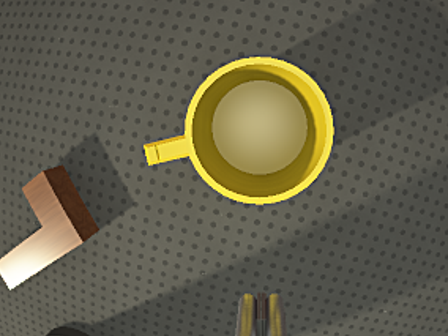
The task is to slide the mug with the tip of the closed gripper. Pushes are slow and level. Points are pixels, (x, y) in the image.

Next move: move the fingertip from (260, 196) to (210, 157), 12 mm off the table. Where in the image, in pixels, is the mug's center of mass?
(249, 130)

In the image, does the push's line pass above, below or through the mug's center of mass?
Below it

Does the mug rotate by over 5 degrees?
Yes.
